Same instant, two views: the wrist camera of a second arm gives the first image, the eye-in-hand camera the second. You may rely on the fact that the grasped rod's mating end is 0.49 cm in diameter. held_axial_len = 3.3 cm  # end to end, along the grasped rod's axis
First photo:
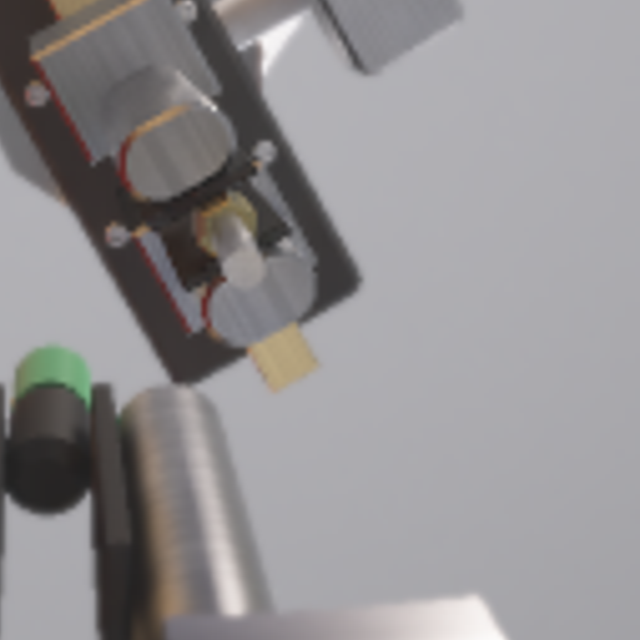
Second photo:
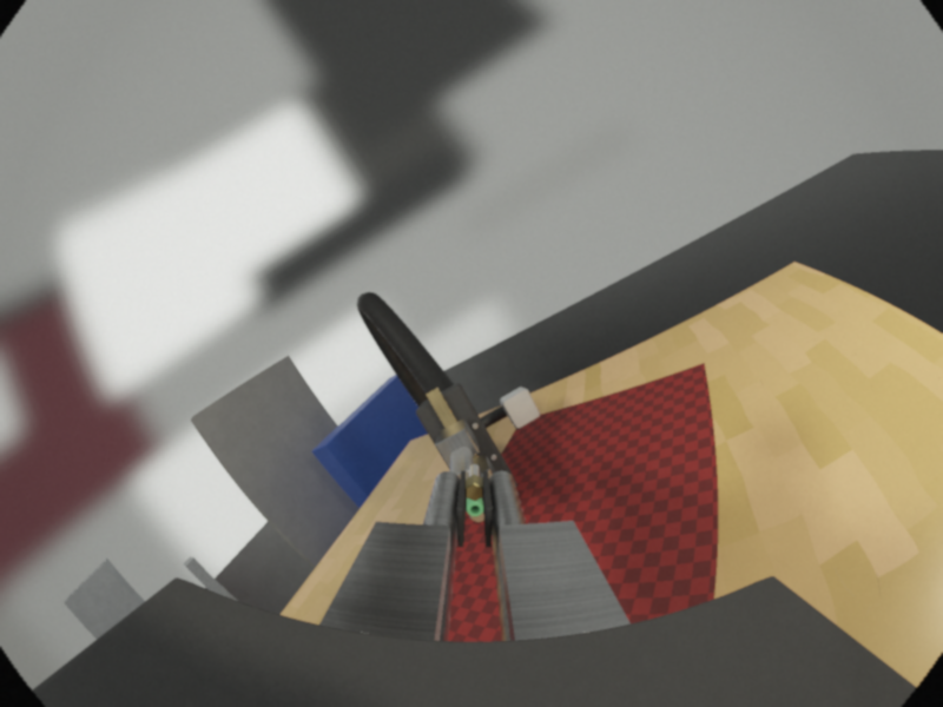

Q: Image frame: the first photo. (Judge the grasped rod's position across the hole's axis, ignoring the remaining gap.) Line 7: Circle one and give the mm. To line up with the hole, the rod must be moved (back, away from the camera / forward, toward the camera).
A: Back, away from the camera, 8.9 mm

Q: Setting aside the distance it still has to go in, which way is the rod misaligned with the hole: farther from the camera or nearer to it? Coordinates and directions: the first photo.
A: Nearer

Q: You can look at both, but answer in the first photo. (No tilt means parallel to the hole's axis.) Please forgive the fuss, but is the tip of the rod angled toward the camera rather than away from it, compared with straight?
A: Yes

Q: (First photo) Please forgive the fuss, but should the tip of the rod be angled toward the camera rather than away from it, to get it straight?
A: No

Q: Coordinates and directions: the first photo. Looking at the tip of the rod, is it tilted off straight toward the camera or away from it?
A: Toward

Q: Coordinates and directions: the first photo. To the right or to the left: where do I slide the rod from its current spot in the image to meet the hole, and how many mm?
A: To the left, 24.0 mm

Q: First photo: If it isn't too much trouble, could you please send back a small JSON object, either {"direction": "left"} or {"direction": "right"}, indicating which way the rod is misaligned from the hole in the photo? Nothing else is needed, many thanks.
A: {"direction": "right"}

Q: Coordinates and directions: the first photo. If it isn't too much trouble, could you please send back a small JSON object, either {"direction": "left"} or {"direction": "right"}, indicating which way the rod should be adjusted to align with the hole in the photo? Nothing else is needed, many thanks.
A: {"direction": "left"}
